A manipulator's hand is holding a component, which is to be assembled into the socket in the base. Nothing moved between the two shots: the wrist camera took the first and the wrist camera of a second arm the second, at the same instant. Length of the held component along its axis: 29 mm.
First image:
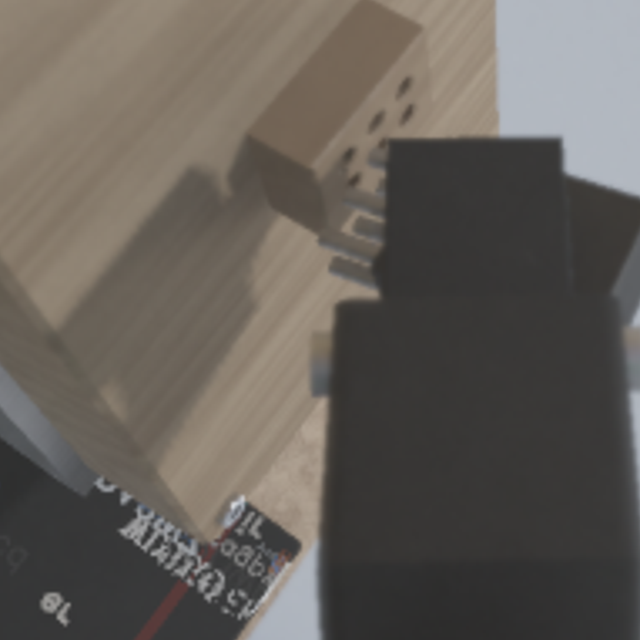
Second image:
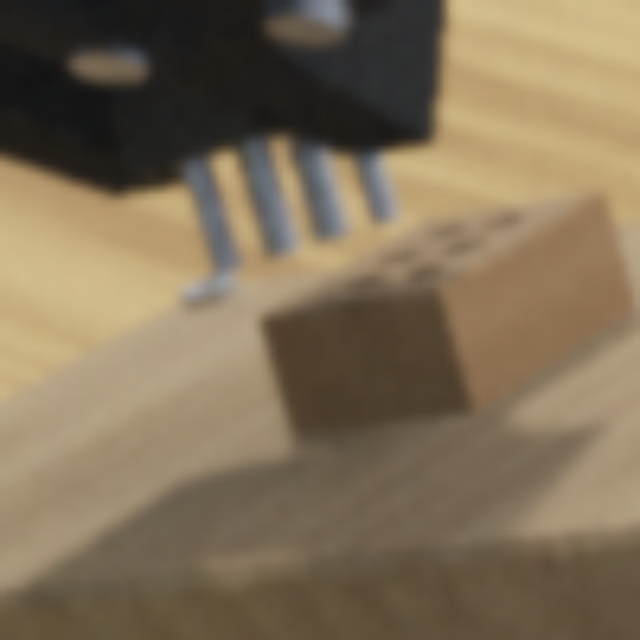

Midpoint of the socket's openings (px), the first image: (378, 137)
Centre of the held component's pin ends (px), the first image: (352, 210)
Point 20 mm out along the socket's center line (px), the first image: (541, 226)
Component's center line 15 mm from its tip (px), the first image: (487, 256)
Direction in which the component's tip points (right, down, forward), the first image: [-0.90, -0.29, 0.32]
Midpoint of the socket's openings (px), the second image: (431, 251)
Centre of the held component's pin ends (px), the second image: (308, 247)
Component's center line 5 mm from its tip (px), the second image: (285, 171)
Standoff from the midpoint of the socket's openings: 0.0037 m
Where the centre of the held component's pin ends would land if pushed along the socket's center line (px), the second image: (324, 303)
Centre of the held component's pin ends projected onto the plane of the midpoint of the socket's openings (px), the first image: (323, 193)

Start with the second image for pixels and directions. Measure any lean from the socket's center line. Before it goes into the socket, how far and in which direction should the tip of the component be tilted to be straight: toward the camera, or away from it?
10.5° away from the camera

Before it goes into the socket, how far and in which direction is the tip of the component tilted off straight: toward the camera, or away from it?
10.5° toward the camera

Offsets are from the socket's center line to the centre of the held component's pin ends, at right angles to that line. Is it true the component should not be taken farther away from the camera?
No

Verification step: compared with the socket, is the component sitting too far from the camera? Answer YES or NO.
NO

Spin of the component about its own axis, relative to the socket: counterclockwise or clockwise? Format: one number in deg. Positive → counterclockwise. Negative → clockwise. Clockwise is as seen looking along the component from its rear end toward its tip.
-2.1

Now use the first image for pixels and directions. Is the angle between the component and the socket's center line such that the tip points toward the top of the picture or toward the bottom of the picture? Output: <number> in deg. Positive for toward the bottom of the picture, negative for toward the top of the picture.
10.1

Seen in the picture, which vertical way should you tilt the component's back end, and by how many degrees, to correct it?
Down, 10.1°

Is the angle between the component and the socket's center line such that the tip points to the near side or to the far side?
Far side

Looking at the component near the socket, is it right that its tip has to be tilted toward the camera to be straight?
Yes
